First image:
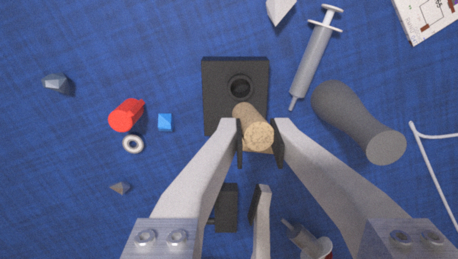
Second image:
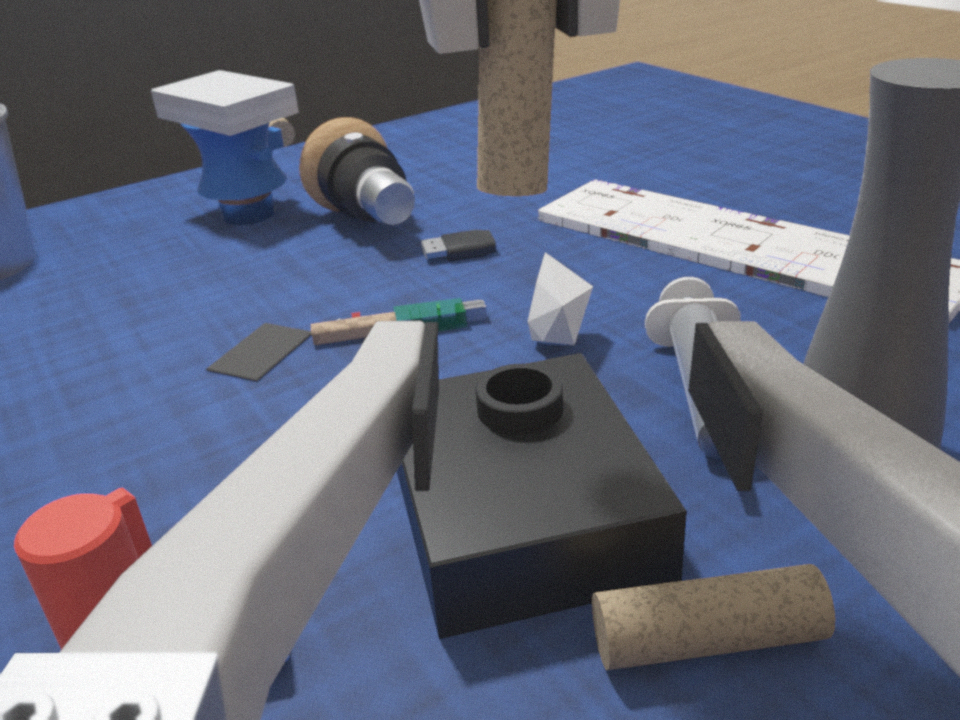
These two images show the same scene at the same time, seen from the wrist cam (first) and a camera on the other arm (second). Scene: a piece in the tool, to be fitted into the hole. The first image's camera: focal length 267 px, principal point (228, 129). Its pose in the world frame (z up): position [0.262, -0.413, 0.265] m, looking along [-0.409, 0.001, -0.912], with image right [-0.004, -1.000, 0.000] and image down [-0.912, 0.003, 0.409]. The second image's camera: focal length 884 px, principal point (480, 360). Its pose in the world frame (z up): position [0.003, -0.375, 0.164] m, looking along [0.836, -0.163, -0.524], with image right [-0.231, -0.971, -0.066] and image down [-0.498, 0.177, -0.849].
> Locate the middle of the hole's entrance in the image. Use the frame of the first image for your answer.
(240, 88)

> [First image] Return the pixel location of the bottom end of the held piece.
(243, 113)

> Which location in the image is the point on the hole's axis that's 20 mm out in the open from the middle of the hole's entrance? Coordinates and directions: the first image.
(241, 94)

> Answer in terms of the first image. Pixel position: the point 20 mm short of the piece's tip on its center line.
(249, 121)

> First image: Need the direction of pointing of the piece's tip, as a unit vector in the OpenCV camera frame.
[-0.11, -0.30, 0.95]

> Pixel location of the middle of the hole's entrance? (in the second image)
(519, 385)

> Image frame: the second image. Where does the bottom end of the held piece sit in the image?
(512, 188)

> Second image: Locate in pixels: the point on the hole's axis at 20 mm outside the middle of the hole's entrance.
(515, 321)

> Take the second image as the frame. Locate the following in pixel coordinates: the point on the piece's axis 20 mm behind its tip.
(515, 100)

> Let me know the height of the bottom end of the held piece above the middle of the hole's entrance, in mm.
57.3

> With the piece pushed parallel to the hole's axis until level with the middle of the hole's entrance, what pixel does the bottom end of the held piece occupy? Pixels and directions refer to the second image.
(522, 390)

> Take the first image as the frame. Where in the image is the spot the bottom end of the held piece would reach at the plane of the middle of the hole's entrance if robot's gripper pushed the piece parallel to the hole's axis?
(240, 91)

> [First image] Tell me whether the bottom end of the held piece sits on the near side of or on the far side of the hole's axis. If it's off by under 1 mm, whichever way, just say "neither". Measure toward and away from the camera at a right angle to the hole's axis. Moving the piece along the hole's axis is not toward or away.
far side

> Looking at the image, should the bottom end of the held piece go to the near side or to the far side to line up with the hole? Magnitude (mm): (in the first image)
2.5 mm to the near side

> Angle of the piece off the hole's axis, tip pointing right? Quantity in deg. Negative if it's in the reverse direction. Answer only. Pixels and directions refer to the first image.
-7

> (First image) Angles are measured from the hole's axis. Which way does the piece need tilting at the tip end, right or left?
Right

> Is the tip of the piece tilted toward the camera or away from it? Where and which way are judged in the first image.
away

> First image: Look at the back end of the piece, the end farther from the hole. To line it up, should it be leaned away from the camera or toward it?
Away

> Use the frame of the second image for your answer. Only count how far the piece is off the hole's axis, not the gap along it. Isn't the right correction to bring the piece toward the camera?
No
